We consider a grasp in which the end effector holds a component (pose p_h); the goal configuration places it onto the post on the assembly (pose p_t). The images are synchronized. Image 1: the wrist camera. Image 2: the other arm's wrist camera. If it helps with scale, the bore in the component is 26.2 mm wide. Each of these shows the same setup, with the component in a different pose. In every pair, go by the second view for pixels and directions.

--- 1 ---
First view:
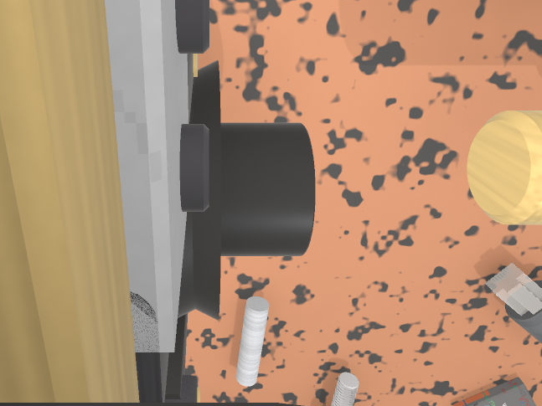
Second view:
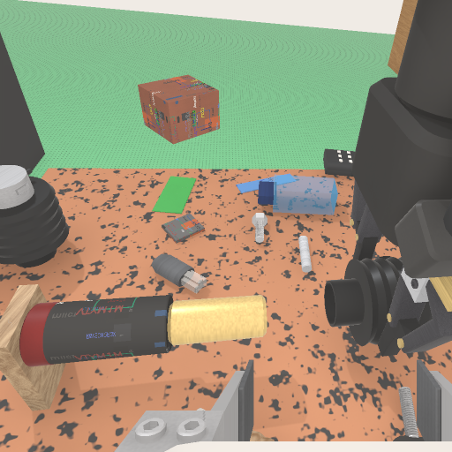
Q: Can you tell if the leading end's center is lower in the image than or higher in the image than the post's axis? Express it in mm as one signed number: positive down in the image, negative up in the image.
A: -4.1
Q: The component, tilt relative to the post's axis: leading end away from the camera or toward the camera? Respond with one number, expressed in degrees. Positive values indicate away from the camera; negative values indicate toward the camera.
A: 0
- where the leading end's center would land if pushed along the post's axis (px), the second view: (264, 308)

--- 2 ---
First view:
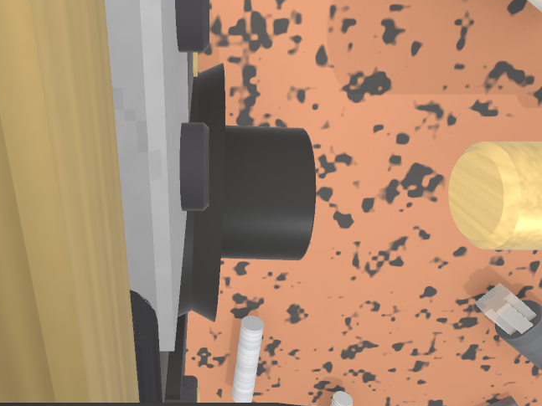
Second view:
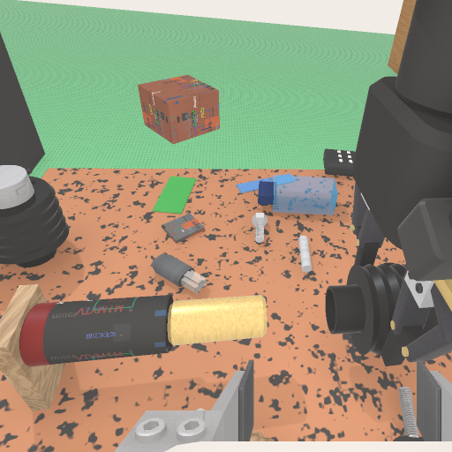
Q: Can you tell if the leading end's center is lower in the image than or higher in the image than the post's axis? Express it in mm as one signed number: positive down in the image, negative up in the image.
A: -0.3
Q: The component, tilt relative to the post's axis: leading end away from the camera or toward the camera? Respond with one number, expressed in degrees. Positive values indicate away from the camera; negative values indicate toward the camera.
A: 1
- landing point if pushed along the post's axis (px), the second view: (265, 314)

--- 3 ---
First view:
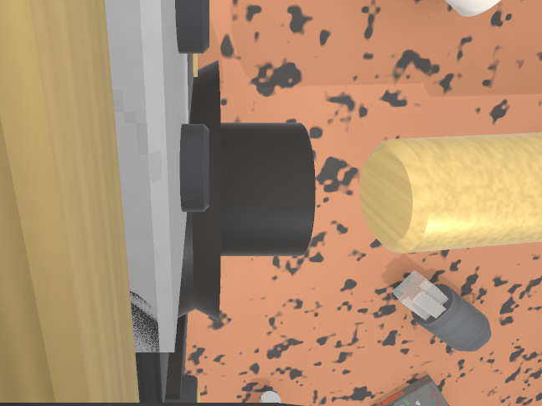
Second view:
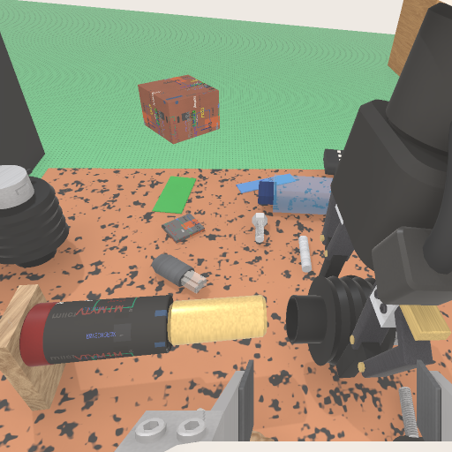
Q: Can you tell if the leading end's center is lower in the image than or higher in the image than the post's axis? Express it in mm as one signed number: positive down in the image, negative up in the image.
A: 3.3
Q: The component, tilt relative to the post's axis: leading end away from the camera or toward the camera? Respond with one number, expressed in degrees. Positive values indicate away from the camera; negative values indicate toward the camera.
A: -8
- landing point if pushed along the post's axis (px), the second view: (264, 321)

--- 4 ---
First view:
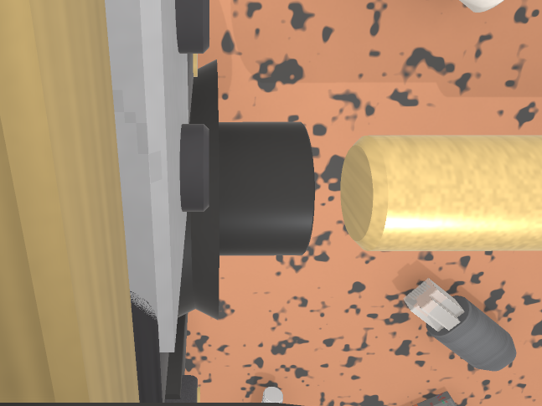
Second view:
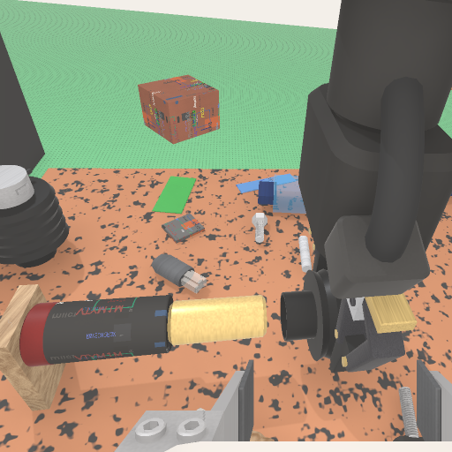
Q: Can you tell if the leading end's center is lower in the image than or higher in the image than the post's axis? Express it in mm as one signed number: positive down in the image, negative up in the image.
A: 1.4
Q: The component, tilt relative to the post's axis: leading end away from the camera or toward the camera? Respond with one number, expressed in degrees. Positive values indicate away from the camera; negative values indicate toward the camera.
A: 0
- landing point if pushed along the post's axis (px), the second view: (265, 317)

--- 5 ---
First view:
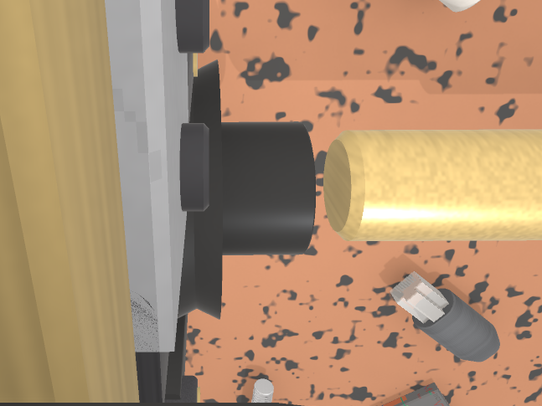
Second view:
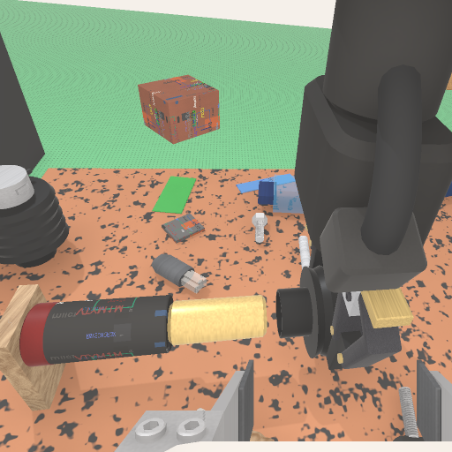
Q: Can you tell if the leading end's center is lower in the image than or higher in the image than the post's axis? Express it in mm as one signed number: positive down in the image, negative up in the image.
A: -0.6
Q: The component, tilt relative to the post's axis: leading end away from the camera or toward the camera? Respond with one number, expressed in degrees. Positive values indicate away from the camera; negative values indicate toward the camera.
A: 0
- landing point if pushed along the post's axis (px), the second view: (265, 314)
